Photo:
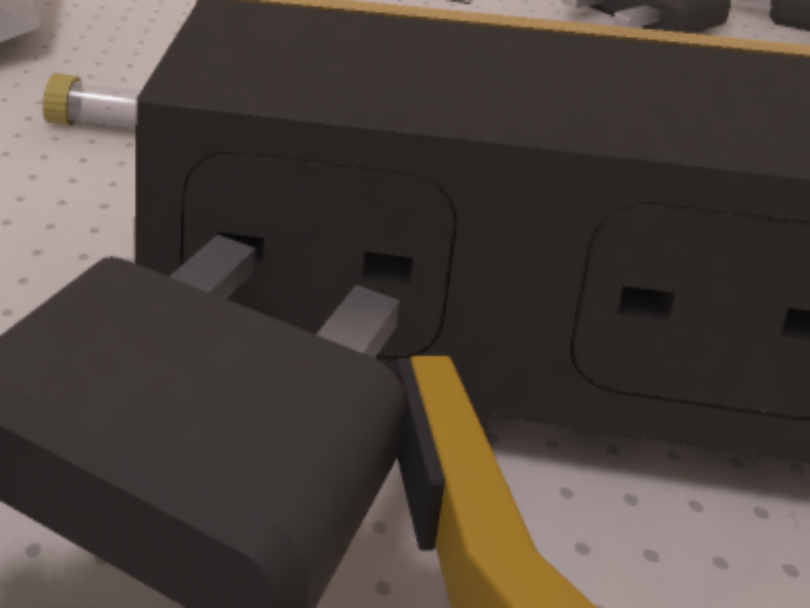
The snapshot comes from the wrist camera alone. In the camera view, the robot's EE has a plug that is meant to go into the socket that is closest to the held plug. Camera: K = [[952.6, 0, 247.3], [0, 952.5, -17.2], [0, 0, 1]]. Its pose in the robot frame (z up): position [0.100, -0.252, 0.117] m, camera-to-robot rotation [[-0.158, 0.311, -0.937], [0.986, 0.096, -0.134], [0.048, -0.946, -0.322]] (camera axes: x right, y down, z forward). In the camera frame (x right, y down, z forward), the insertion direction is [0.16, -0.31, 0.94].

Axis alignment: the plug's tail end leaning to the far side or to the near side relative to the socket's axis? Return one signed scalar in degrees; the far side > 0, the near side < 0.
-1
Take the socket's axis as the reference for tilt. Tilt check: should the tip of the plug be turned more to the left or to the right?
left
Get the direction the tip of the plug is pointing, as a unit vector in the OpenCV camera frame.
[0.48, -0.22, 0.85]
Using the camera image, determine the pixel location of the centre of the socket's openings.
(312, 258)
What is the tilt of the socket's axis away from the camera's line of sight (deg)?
35°
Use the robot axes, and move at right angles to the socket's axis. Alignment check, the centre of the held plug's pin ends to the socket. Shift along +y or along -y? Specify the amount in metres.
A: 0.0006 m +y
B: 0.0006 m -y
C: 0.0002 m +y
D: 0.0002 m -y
A
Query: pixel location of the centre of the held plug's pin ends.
(304, 276)
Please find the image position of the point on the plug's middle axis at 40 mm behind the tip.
(140, 459)
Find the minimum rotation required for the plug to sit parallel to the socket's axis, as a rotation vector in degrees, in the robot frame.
[0, 2, 20]
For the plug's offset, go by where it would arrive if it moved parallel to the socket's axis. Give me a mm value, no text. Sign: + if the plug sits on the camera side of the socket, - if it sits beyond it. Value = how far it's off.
1.7
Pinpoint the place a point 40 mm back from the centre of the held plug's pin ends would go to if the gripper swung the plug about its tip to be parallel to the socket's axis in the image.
(264, 512)
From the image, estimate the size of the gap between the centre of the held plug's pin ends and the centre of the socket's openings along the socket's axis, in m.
0.0071 m
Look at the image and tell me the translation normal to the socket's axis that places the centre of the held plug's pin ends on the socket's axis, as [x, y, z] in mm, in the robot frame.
[0.0, 0.6, -1.7]
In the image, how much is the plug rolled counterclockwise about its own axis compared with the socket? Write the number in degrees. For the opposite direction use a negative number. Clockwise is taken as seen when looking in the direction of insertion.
0
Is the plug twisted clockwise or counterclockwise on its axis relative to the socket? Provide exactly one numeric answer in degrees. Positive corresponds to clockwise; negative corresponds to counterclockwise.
0
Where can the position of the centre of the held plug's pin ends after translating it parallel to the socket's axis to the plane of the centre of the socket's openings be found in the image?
(309, 247)
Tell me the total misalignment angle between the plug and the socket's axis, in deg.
20°
